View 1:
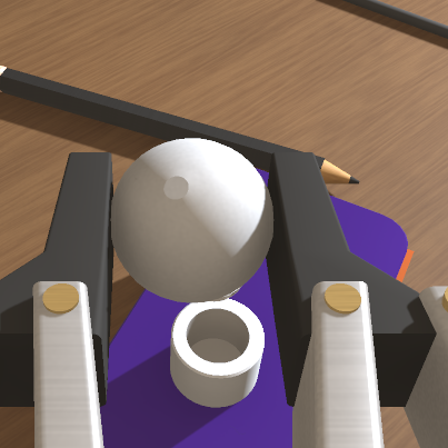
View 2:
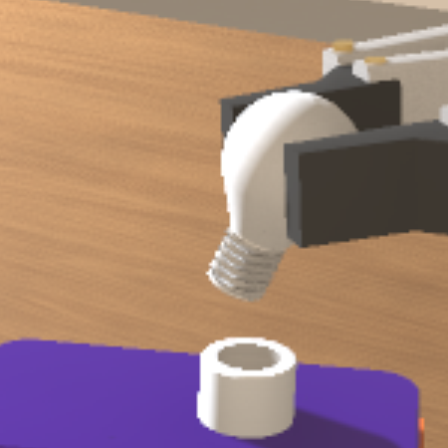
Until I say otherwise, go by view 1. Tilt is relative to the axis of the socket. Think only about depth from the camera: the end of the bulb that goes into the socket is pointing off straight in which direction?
Away from the camera
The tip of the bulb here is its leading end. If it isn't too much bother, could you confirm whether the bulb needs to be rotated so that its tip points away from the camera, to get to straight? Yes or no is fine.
No
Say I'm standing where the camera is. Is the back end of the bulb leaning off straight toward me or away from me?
Toward
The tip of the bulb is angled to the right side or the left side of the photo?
It is angled to the right side.
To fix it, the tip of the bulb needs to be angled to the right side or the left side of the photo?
It needs to be angled to the left side.
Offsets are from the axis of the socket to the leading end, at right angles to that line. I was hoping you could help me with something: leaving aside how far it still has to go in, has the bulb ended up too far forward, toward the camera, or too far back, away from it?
back
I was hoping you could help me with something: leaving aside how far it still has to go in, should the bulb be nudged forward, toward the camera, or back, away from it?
forward
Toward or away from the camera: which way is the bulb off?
Away from the camera
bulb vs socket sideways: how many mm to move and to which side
1.8 mm, right
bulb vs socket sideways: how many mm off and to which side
1.8 mm, left
